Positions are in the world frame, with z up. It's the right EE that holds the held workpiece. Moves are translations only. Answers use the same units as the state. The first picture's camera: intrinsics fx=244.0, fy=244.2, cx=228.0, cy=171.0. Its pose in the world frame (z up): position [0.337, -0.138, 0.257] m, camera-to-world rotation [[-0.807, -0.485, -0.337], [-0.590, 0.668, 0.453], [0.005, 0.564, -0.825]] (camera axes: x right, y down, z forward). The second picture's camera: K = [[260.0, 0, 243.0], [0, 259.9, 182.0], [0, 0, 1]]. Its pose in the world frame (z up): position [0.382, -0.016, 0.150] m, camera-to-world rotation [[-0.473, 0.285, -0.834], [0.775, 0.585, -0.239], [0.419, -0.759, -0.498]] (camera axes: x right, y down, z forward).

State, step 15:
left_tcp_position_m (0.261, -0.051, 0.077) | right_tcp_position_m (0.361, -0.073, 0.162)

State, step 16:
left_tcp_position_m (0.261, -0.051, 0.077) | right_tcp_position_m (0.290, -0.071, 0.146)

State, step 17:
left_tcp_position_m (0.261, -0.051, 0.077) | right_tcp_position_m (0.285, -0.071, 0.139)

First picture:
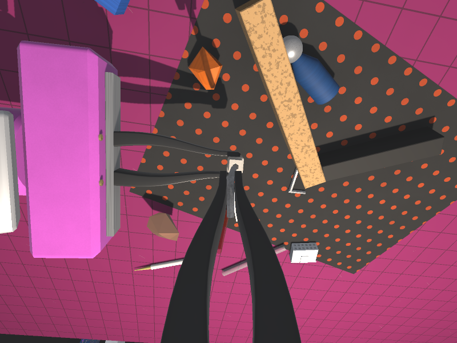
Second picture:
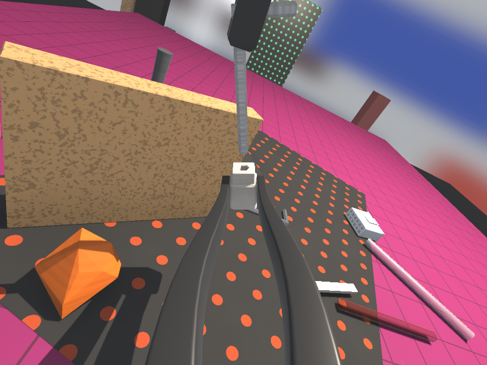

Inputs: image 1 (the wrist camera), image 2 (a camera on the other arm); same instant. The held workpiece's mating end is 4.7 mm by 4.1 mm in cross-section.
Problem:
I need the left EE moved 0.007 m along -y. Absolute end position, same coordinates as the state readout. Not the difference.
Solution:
(0.261, -0.058, 0.077)
